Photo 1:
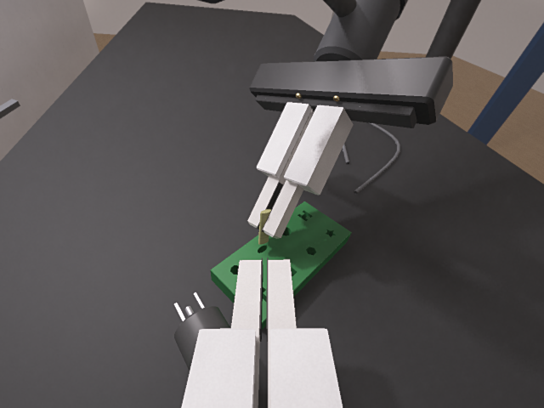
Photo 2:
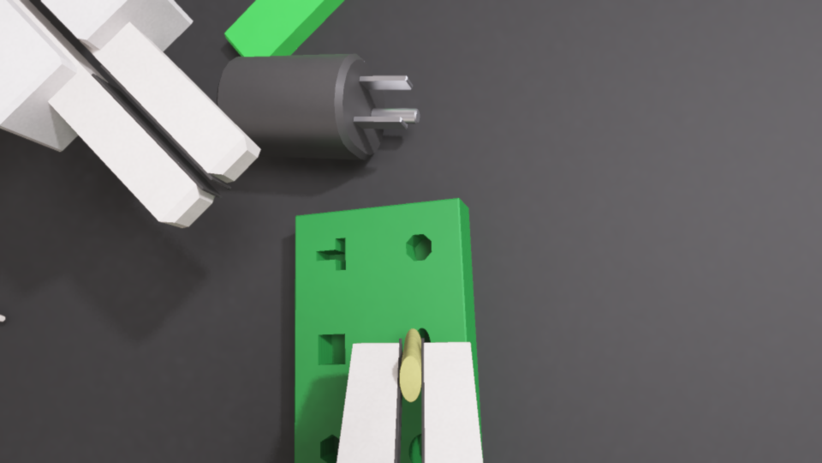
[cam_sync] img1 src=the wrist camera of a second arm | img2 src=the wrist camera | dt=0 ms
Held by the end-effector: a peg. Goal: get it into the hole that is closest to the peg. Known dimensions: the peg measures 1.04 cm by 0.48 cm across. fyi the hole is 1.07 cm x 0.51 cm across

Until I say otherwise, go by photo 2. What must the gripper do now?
Tilt the peg's tail end 15° toward the top of the picture and 14° away from the viewer, pivoting on its tip. Twist it 3° anticlockwise, as seen from its tail end. Then guide it straight in.

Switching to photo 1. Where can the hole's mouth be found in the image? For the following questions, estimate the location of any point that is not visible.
[262, 249]

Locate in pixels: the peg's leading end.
[263, 241]

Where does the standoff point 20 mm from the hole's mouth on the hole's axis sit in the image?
[264, 233]

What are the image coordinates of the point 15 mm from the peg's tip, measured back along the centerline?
[264, 225]

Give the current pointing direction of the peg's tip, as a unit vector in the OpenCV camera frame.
[-0.07, 0.91, 0.40]

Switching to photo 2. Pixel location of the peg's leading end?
[413, 347]

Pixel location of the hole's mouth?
[422, 346]

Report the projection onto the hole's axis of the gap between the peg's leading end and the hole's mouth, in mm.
9.3

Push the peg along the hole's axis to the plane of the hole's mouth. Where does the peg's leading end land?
[422, 346]

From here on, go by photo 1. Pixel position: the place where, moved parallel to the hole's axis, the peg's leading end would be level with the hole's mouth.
[262, 249]
